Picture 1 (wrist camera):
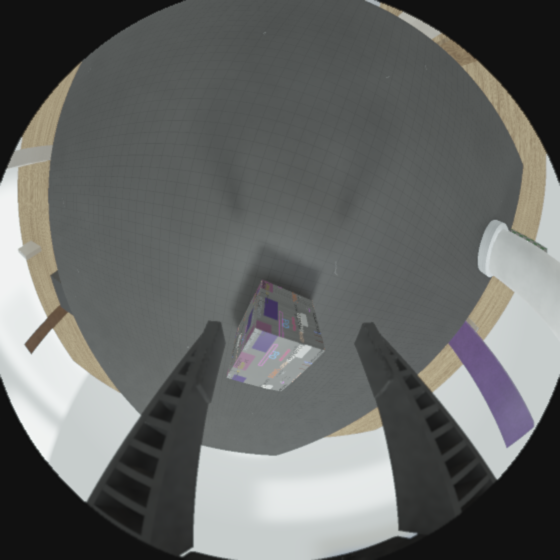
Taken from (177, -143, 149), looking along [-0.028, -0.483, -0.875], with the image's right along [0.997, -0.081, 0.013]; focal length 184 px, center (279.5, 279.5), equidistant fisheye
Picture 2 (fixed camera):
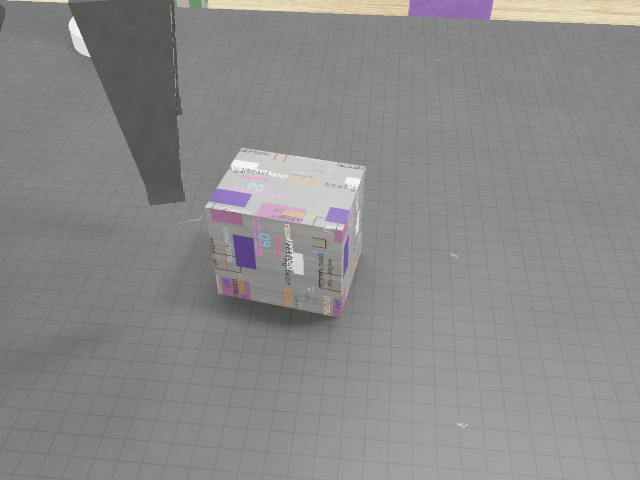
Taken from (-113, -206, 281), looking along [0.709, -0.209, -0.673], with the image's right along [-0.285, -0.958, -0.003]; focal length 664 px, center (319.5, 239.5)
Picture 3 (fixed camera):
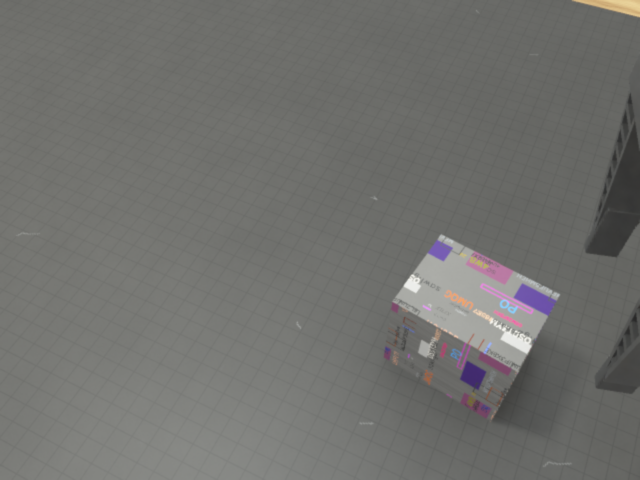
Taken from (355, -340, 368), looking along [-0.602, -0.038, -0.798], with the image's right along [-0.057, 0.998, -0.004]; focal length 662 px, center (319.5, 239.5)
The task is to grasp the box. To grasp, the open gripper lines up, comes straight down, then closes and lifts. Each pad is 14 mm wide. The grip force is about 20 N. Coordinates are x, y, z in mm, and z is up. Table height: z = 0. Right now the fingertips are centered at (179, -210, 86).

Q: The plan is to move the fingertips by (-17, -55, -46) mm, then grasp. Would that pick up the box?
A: Yes.

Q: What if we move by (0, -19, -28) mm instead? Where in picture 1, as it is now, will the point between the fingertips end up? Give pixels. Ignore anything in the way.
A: (291, 325)

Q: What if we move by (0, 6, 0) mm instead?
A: (292, 327)

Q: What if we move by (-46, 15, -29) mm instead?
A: (214, 287)

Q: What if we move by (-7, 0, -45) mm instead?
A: (278, 289)
